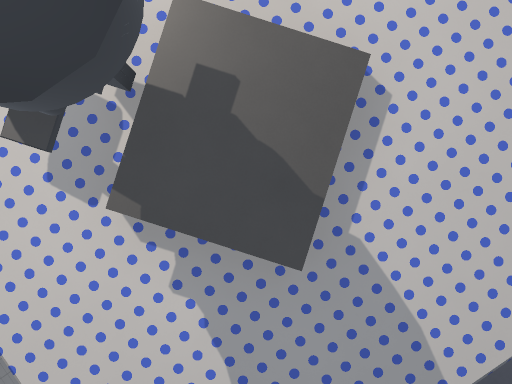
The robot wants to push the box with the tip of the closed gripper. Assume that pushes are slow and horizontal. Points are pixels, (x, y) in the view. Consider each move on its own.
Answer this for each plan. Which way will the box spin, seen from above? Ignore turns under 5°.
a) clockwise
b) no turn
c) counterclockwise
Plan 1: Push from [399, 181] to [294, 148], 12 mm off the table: b
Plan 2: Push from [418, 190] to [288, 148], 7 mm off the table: b
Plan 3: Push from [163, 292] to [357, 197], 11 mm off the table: c
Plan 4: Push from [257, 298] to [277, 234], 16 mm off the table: c
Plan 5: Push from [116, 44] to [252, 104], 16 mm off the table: a
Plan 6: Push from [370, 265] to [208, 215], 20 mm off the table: a
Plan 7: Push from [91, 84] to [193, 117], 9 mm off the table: b
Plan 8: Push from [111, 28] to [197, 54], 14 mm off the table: a
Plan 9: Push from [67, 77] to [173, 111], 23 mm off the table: b
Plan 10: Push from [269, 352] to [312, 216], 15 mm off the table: c
